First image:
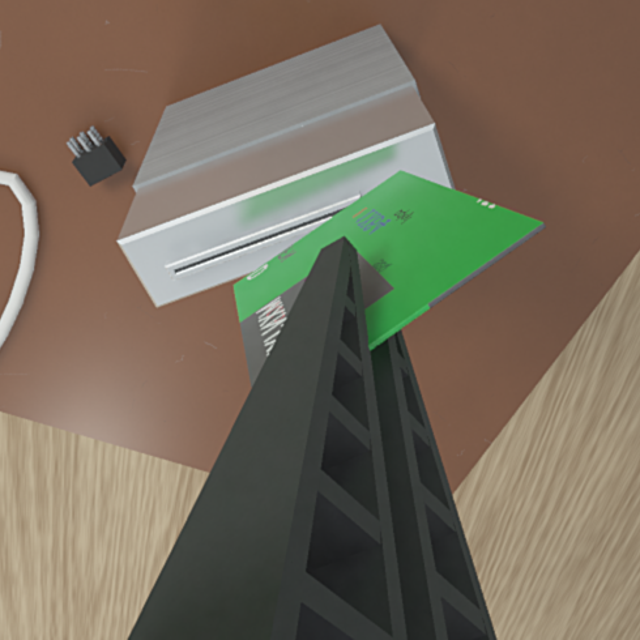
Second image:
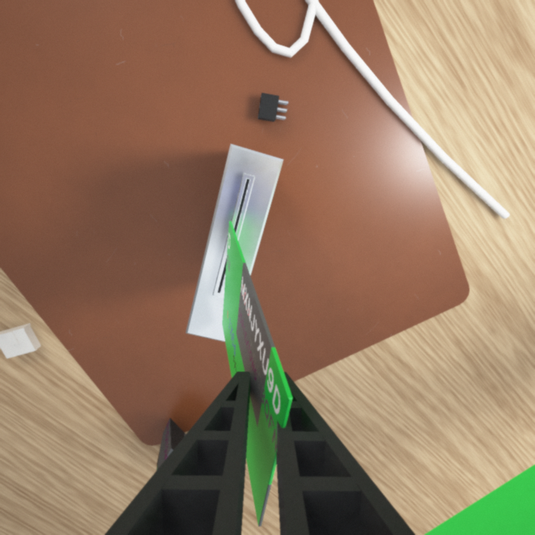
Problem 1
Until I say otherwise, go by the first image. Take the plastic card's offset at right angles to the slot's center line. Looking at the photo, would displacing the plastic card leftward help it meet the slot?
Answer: Yes

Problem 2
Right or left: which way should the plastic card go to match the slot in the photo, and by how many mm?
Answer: Left, 14.5 mm

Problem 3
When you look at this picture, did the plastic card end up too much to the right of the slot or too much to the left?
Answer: right

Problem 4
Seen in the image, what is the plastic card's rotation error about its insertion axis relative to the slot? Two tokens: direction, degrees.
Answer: anticlockwise 11.1

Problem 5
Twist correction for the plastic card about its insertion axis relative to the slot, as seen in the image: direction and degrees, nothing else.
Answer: clockwise 11.1°

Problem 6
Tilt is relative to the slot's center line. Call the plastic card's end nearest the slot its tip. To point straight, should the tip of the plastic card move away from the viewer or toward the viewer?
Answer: toward

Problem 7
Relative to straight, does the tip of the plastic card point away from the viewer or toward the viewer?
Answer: away

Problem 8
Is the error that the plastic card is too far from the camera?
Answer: No

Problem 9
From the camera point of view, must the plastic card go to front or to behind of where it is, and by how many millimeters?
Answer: To behind, 6.5 mm

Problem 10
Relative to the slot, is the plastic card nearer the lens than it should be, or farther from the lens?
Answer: Nearer

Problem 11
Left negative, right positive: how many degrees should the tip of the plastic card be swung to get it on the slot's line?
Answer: 6.3°

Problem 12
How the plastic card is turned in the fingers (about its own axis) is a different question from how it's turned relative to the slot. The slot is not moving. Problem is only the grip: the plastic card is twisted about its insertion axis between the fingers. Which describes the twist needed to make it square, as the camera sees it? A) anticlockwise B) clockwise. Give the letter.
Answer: A

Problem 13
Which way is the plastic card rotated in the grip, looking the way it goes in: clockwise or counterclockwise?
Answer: clockwise
